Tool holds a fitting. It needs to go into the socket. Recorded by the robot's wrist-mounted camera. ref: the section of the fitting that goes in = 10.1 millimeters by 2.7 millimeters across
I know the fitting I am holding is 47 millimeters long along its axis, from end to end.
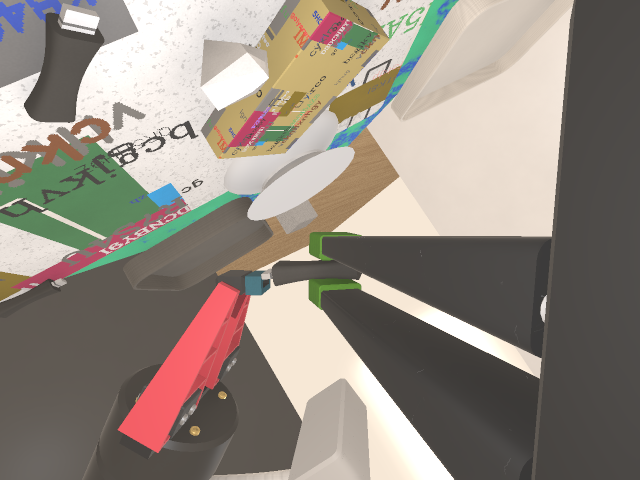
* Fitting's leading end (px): (265, 274)
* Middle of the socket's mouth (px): (266, 282)
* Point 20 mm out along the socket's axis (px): (304, 282)
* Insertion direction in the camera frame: [-0.99, 0.00, 0.14]
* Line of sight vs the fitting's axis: 66°
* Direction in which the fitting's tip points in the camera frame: [-0.96, 0.10, 0.26]
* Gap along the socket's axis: 0.8 mm
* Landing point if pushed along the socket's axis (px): (263, 274)
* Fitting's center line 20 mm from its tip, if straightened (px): (304, 274)
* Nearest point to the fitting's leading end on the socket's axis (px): (267, 282)
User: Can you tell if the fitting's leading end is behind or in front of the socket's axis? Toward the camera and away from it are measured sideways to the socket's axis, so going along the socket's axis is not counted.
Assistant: In front
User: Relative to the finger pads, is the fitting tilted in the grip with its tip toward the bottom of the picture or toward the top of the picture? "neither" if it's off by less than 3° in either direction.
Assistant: Down
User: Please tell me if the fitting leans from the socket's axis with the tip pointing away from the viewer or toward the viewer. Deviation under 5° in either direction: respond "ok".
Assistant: Away
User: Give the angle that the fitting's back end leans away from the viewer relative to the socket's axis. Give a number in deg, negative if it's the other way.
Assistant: -8
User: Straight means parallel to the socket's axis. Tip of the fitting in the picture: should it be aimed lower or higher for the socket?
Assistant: higher
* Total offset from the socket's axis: 6.1 mm
